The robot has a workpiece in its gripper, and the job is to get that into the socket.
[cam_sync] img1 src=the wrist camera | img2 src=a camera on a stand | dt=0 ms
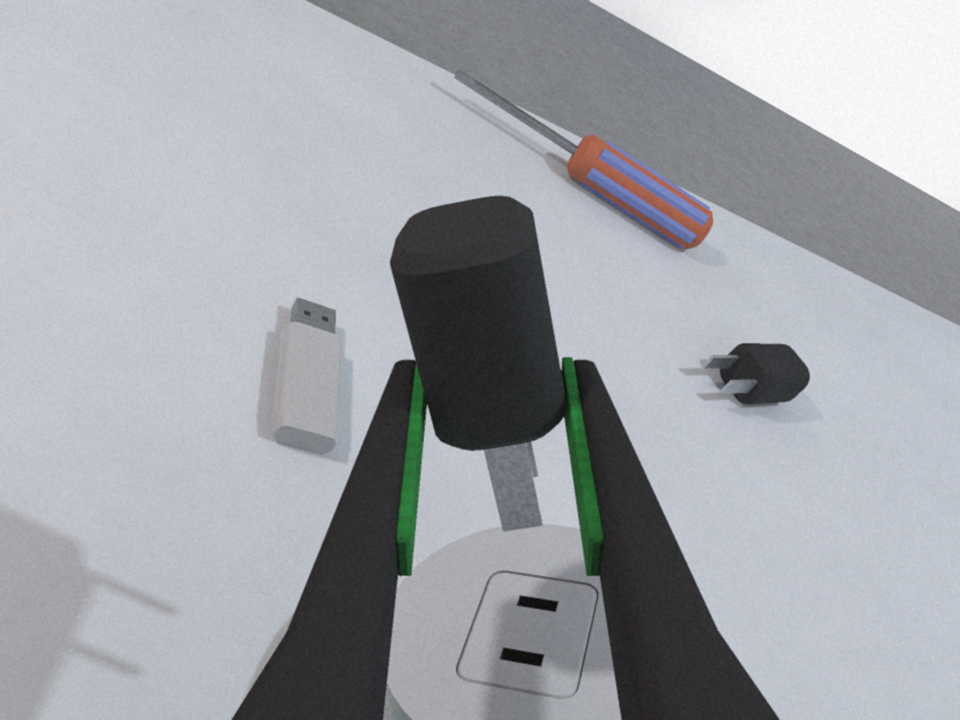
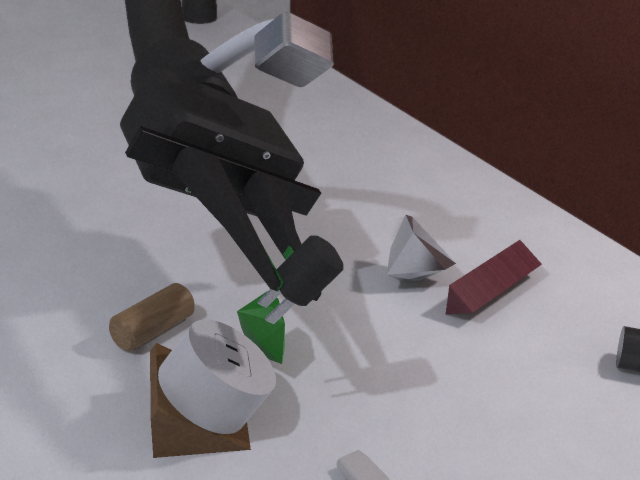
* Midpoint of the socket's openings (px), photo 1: (530, 629)
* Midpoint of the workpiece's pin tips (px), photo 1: (521, 501)
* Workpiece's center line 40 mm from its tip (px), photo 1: (472, 281)
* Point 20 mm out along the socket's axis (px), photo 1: (525, 547)
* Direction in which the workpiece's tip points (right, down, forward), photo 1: [0.19, 0.86, 0.47]
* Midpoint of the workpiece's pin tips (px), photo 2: (265, 313)
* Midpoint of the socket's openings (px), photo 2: (232, 355)
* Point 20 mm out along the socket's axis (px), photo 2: (254, 328)
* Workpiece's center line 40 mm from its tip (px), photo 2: (317, 261)
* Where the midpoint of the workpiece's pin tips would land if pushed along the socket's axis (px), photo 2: (232, 354)
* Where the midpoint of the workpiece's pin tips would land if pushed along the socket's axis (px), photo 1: (529, 631)
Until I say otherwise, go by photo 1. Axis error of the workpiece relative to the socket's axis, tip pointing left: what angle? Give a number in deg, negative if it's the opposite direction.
-7
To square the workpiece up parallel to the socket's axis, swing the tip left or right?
Left
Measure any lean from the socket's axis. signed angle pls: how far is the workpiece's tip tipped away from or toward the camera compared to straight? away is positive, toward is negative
-2°
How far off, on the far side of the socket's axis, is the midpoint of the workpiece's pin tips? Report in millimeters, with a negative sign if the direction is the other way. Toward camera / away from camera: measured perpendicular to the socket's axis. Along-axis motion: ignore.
-0.5
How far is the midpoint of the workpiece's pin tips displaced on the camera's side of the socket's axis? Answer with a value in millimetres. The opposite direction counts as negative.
0.5
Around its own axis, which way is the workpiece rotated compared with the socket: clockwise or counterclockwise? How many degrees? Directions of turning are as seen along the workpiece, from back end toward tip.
Counterclockwise, 16°
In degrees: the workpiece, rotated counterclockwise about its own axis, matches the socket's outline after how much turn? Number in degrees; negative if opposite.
-16
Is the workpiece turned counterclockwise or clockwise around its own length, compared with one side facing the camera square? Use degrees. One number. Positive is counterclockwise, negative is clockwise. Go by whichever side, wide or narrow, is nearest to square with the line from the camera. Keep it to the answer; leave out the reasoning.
-6
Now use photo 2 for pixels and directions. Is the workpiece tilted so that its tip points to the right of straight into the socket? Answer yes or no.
no
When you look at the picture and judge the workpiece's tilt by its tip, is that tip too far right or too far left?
The tip is too far left.
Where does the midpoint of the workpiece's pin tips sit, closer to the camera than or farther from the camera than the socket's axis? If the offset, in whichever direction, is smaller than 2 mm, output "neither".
neither
